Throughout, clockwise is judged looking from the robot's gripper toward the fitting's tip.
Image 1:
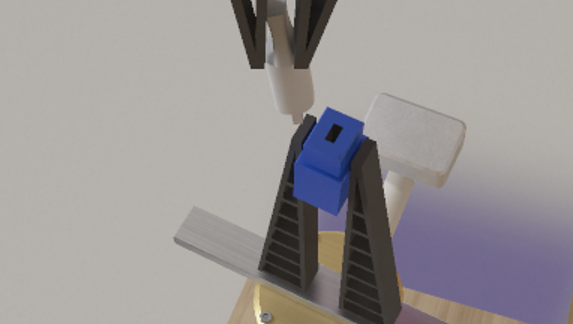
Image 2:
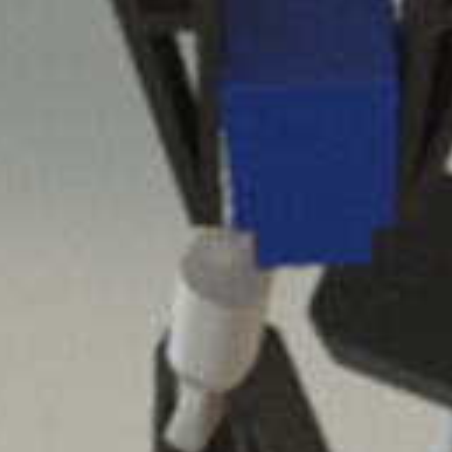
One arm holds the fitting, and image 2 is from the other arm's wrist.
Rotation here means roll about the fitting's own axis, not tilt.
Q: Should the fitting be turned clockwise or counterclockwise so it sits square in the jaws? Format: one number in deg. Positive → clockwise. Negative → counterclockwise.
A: -1
